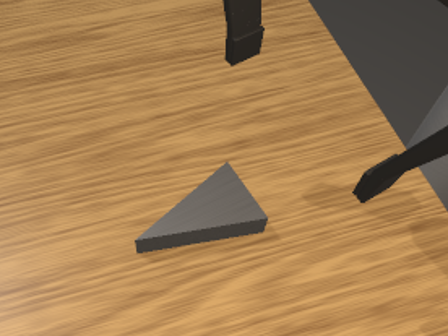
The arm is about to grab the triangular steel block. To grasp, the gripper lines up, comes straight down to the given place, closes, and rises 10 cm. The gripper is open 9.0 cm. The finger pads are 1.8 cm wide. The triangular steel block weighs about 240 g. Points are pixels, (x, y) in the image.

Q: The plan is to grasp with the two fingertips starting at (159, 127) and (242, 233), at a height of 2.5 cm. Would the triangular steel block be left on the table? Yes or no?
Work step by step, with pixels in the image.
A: Way in: clear.
Between the pads: nothing. They close 0.8 cm short of it.
Answer: Yes
